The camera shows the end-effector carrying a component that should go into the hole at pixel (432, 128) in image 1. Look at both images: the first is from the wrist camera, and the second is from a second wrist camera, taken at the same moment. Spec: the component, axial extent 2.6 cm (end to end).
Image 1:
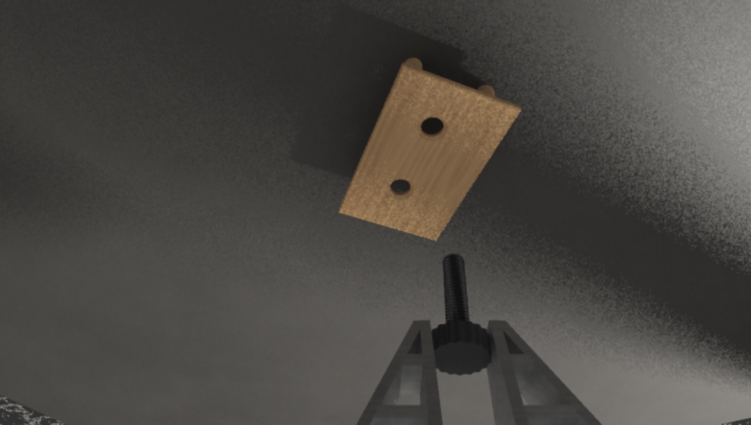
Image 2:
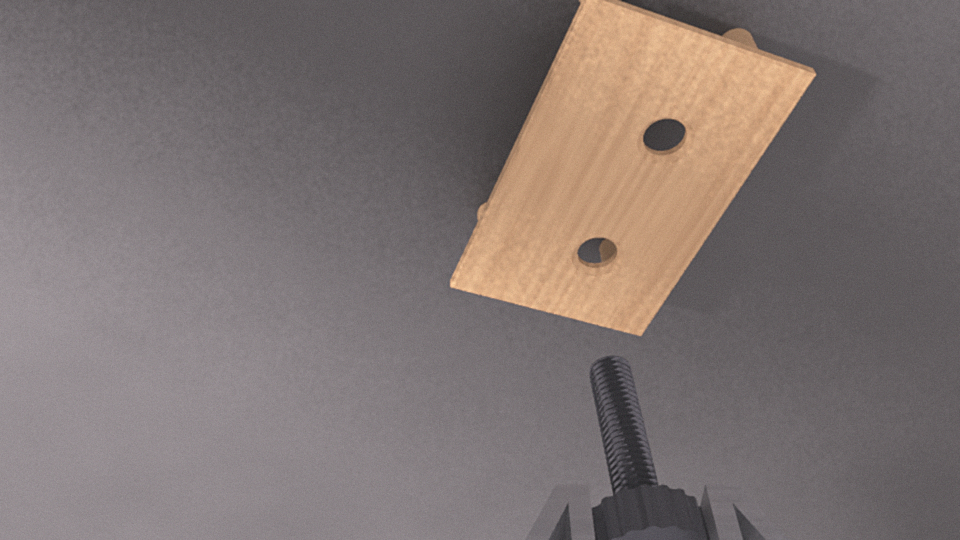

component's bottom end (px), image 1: [453, 260]
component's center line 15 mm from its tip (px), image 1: [457, 313]
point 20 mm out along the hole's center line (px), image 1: [437, 174]
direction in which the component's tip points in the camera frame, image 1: [0.06, -0.67, 0.74]
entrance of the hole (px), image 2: [597, 256]
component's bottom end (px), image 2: [609, 369]
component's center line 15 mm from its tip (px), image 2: [632, 472]
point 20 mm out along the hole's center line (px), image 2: [614, 351]
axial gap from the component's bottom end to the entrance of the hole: 35.3 mm
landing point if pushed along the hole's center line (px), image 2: [578, 188]
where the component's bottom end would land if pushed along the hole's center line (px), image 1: [442, 168]
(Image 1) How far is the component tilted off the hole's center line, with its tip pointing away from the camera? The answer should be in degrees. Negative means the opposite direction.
0
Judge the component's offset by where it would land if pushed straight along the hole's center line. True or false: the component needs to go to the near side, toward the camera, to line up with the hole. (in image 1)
True
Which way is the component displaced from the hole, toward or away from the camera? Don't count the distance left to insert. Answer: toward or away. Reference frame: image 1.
away
